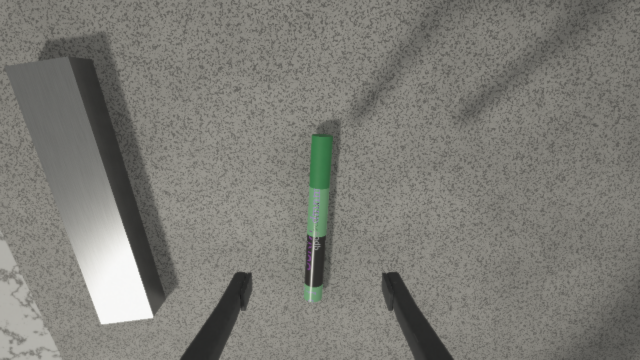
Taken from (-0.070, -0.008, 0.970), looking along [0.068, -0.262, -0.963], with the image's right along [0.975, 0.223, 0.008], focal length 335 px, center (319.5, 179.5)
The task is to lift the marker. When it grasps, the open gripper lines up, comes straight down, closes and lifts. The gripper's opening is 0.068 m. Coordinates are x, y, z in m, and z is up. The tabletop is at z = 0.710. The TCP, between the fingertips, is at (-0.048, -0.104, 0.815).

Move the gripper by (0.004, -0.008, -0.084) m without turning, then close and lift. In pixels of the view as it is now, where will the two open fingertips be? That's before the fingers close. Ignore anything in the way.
(275, 230) and (363, 230)

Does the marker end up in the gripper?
No
